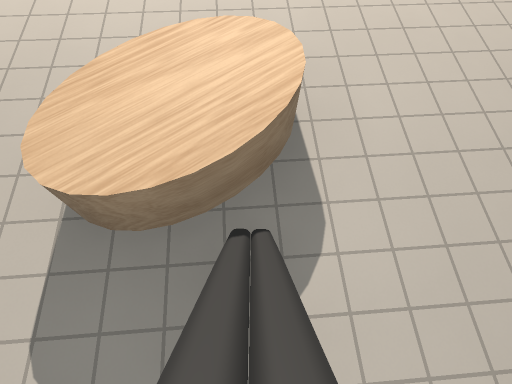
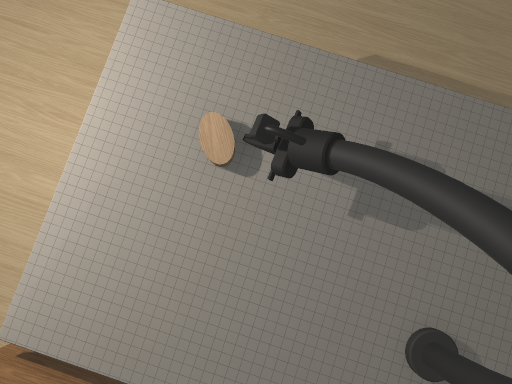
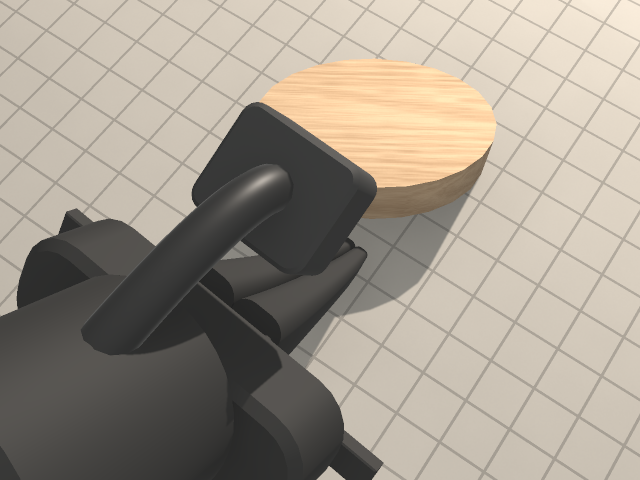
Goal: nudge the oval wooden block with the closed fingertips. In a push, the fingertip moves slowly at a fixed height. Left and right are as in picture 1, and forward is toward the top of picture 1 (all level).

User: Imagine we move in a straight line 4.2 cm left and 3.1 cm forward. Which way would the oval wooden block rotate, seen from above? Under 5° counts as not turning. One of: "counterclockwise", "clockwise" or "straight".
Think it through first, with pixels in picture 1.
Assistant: The push goes from [250, 244] to [139, 163].
In picture 1, it goes mostly left.
The center of mass is at [184, 118]. Projected to the push's height, it's at [188, 129].
The push's line passes below the center of mass.
Pushing left, below the center of mass, turns it clockwise.
Answer: clockwise

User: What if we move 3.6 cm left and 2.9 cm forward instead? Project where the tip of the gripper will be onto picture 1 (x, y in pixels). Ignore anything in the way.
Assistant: [156, 169]

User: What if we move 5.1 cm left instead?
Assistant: [97, 243]
